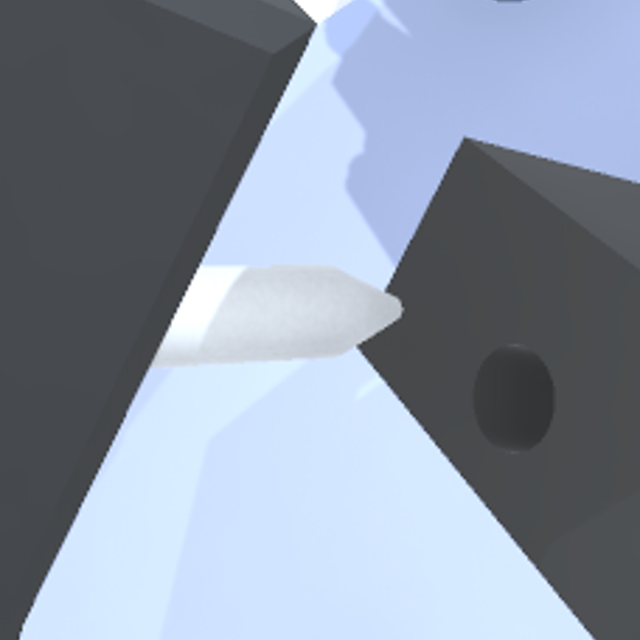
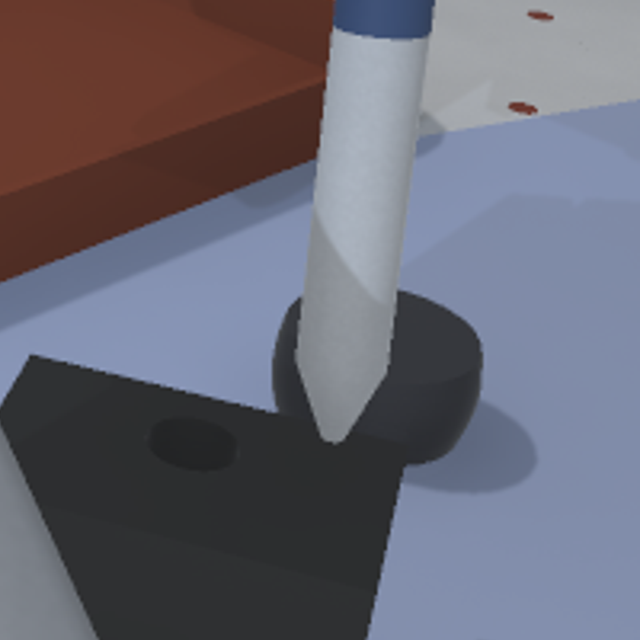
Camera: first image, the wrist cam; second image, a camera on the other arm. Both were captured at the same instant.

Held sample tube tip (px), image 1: [394, 308]
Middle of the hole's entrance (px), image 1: [512, 398]
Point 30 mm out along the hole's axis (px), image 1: [267, 364]
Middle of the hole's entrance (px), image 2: [193, 443]
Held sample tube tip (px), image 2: [332, 437]
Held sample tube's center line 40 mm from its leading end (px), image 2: [374, 91]
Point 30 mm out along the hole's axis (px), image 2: [229, 213]
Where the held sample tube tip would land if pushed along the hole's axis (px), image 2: [324, 475]
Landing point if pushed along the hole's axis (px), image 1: [429, 314]
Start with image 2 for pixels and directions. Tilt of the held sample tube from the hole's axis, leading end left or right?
Right
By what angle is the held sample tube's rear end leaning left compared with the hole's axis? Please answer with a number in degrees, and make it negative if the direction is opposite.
3.5
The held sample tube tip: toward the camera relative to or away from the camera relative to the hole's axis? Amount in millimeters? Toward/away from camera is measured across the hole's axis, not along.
Toward, 1.0 mm
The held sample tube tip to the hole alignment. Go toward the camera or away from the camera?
Away
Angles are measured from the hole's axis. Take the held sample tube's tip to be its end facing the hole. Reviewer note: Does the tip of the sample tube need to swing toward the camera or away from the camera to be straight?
The tip needs to swing 8.7° away from the camera.
